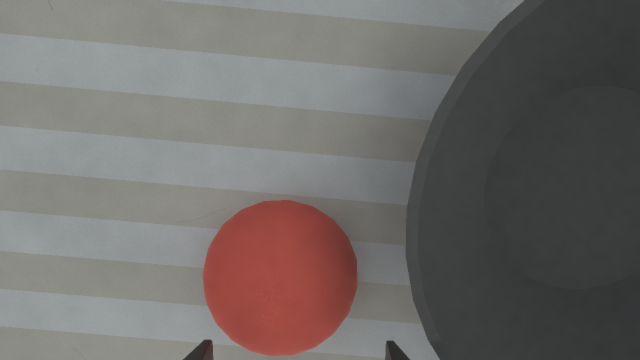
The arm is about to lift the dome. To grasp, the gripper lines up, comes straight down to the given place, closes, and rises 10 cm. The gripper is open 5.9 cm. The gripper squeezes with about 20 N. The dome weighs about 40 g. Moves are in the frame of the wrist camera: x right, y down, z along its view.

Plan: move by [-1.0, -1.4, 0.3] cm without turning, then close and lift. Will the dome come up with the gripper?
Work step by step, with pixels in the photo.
Open fingertips: [186, 310] and [356, 311]
Their height above the table: 2.9 cm
Way in: clear.
The fingers overlap it by 0.3 cm from their tips.
They meet a corner or a slope.
That's too steep for friction to hold.
Answer: No.
